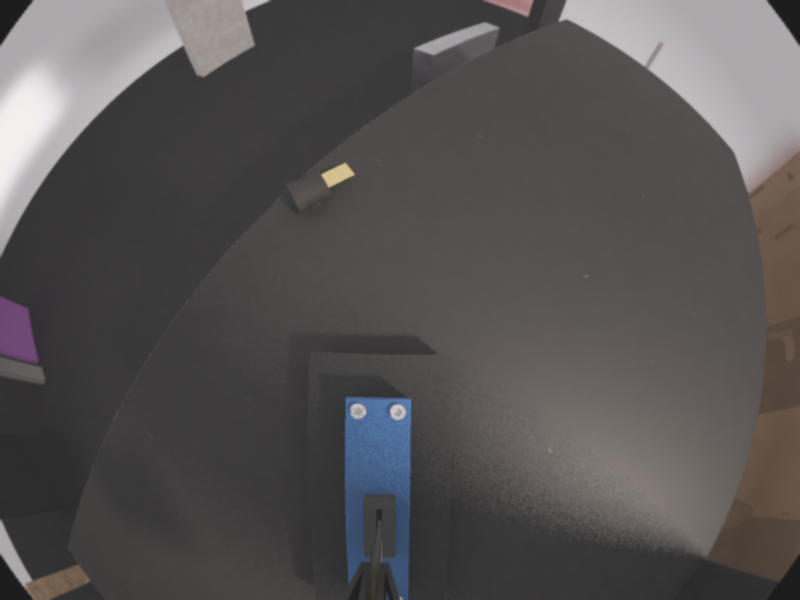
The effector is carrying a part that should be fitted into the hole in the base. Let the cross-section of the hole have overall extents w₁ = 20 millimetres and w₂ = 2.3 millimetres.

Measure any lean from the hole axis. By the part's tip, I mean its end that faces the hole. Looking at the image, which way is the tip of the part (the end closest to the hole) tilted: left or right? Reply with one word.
right

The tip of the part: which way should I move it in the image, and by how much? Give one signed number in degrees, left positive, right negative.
2°

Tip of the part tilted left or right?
Right

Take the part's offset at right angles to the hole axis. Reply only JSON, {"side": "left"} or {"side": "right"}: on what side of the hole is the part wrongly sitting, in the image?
{"side": "right"}

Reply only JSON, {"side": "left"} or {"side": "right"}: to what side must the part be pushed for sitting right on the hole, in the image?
{"side": "left"}

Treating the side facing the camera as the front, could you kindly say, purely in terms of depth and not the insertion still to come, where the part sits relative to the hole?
Behind it

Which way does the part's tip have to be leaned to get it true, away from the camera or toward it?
Toward

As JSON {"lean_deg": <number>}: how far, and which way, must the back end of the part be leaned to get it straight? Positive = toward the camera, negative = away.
{"lean_deg": -14}

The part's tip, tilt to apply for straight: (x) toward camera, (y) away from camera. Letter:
x
